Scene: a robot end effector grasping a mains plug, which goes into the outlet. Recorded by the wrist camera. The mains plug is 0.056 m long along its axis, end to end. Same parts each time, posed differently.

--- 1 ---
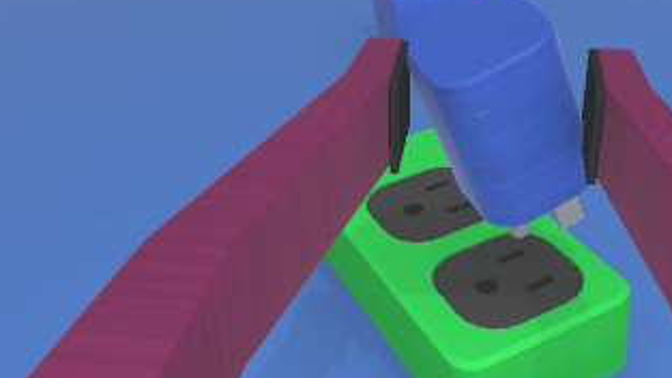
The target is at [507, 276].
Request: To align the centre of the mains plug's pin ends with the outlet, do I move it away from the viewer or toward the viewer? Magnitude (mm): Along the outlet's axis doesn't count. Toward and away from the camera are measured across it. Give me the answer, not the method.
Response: 8.1 mm toward
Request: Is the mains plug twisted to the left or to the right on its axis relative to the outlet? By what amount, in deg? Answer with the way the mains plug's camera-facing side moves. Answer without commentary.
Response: 6° left
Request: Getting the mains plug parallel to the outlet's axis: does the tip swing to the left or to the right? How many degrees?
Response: 14° left
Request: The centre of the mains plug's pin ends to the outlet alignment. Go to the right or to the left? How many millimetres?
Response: 8.7 mm left
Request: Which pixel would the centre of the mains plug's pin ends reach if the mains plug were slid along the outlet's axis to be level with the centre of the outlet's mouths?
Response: [541, 255]

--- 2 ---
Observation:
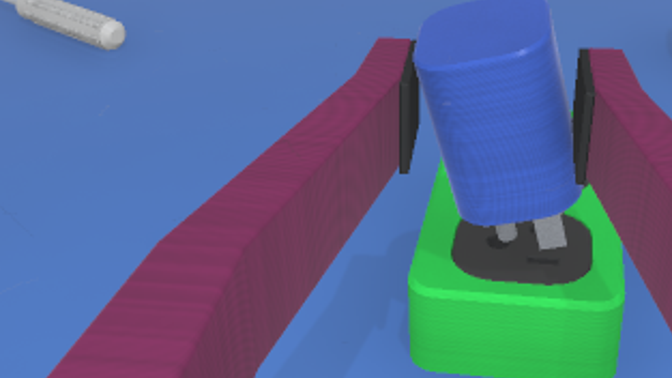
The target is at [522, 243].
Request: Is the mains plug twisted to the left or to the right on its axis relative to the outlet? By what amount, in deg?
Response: 3° right
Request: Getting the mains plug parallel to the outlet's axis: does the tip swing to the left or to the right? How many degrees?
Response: 13° left
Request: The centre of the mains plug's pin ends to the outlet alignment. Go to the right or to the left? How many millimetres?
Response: 2.1 mm left
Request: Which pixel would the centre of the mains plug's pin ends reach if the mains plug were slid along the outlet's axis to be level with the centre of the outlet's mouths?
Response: [531, 243]

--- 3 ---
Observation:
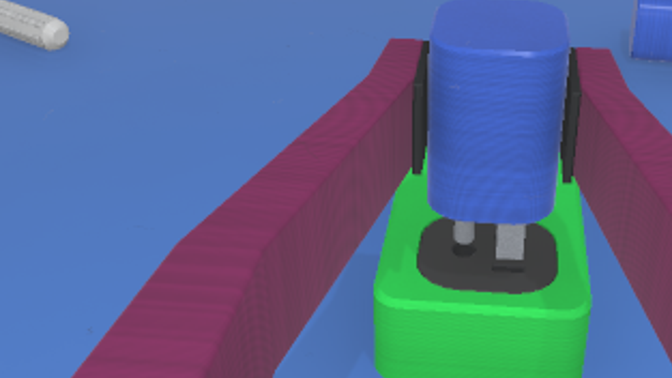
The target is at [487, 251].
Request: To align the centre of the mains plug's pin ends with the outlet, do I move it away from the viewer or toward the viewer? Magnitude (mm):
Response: 0.0 mm
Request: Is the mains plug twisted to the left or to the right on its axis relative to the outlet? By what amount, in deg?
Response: 0°
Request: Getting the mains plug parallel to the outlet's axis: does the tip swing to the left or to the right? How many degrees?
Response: 0°
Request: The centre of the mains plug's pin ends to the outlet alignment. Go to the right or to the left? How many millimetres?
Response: 0.0 mm
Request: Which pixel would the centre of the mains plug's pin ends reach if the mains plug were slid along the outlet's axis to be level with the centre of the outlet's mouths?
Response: [487, 251]

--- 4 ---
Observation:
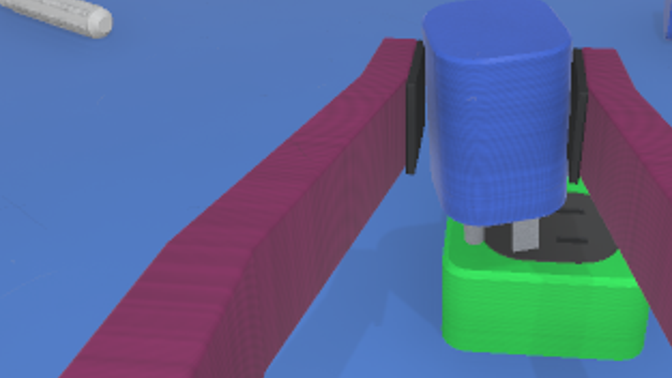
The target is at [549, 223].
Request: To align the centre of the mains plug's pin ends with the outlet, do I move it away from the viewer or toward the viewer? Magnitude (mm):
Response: 7.9 mm away
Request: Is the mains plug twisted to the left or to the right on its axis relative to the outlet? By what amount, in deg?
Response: 16° right
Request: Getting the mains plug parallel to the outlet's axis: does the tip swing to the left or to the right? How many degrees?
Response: 3° left
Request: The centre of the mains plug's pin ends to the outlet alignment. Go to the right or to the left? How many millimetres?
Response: 12.6 mm right
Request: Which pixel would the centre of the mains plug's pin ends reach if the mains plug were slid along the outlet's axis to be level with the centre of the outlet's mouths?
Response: [497, 238]

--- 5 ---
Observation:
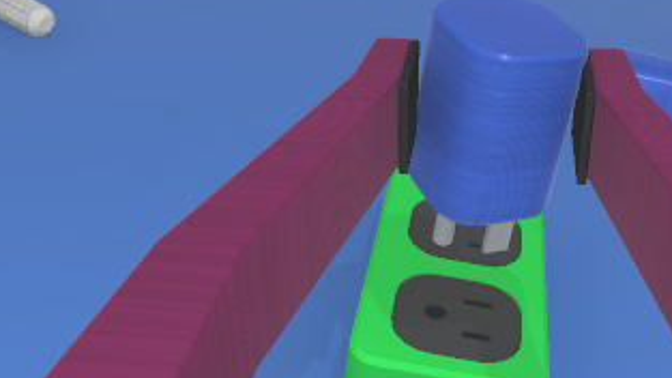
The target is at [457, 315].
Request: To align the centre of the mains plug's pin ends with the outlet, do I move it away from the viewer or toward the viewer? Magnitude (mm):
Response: 3.8 mm away
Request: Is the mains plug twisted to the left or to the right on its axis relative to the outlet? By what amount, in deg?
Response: 30° right
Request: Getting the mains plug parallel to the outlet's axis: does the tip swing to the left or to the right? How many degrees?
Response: 0°
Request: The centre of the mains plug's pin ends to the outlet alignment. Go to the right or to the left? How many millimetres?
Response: 2.7 mm right
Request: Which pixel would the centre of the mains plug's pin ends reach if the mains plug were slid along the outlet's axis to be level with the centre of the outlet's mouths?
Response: [445, 322]

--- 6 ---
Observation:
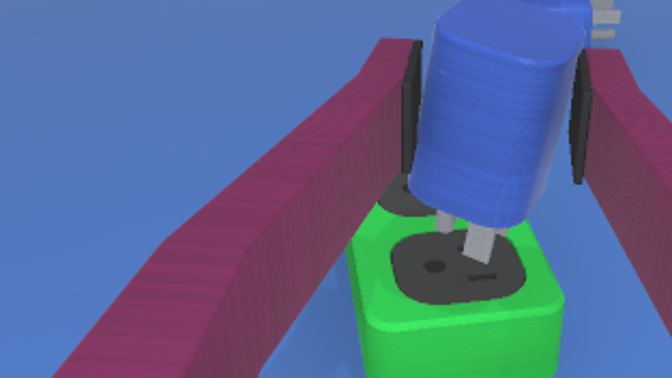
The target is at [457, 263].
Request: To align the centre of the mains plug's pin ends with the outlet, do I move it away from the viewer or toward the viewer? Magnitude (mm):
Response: 9.6 mm away
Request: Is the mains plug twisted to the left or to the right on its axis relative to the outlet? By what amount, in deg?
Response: 34° left
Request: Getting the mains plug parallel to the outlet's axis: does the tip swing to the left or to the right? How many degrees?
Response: 8° right
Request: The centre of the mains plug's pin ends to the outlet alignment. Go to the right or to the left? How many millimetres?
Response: 1.9 mm left
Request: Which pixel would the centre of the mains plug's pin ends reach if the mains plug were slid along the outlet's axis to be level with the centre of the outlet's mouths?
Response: [463, 287]
